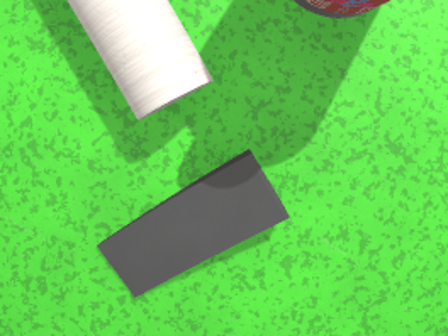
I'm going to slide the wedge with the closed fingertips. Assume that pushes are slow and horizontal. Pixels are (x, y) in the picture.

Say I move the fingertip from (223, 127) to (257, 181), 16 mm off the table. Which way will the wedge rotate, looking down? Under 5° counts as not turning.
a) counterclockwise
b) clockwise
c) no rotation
b
